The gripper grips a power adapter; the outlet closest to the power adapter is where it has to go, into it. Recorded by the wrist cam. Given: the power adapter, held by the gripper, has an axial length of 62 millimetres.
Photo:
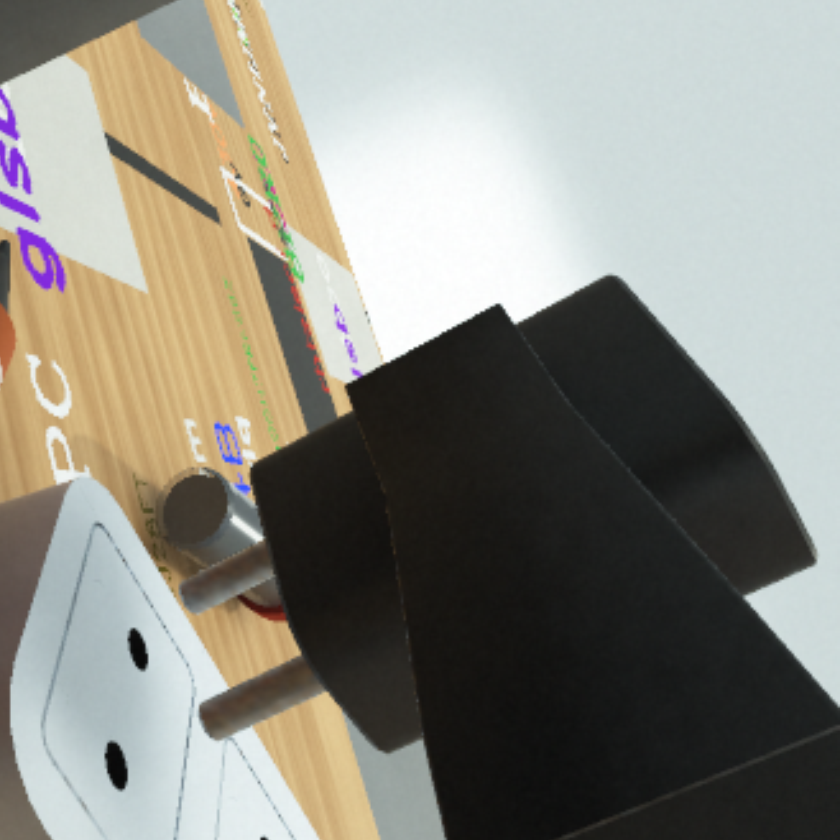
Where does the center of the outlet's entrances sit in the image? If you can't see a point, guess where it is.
[127, 704]
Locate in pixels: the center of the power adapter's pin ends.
[195, 658]
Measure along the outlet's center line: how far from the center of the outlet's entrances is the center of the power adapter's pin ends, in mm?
13 mm
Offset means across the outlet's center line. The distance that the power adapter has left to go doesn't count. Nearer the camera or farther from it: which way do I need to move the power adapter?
Farther from it.
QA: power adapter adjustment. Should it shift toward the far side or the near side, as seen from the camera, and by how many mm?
Far side, 7 mm
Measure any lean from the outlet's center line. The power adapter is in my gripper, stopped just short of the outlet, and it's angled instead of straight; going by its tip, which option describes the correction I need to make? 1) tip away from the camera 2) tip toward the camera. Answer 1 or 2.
1
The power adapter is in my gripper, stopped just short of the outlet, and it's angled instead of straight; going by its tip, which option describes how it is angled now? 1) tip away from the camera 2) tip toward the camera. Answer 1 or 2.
2
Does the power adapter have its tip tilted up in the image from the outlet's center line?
no
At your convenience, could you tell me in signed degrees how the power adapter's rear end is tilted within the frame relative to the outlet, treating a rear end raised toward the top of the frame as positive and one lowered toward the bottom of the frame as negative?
+11°
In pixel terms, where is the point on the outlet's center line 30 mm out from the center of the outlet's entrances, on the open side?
[357, 650]
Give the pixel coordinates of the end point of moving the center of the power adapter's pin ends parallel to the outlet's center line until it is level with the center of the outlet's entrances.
[98, 681]
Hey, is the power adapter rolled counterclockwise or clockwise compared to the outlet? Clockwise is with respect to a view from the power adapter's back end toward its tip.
counterclockwise
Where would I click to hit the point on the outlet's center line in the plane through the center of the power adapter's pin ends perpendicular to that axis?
[222, 682]
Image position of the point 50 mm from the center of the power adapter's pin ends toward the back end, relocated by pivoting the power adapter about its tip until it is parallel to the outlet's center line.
[643, 547]
